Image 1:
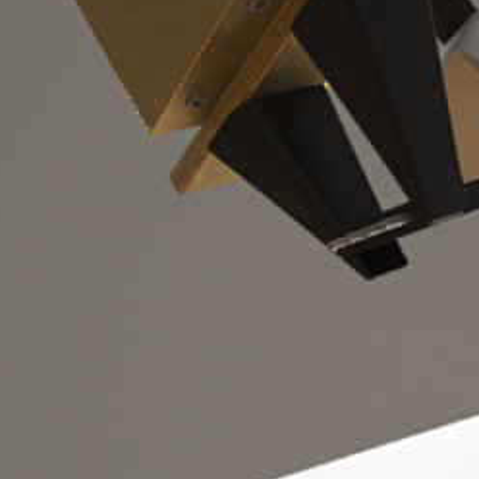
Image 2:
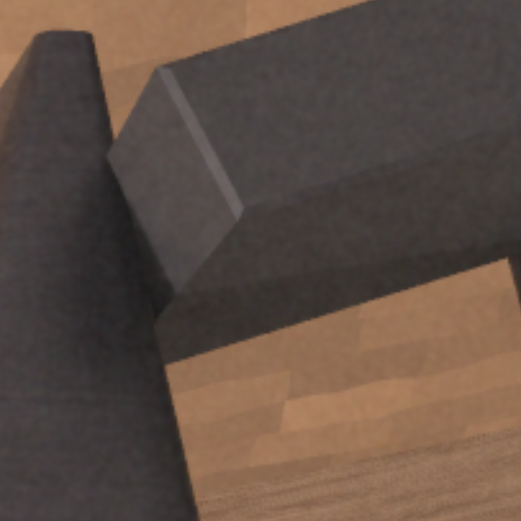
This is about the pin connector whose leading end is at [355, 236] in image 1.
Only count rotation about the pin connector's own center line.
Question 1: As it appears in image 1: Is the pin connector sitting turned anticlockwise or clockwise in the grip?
clockwise
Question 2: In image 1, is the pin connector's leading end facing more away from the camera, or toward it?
toward
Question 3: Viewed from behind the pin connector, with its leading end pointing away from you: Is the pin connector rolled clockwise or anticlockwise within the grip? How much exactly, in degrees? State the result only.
anticlockwise, 17°
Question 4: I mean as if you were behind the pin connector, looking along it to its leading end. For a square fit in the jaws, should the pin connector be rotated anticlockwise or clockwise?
clockwise
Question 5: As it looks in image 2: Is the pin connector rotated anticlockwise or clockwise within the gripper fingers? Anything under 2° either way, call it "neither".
anticlockwise
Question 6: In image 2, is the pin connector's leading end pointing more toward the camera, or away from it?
away
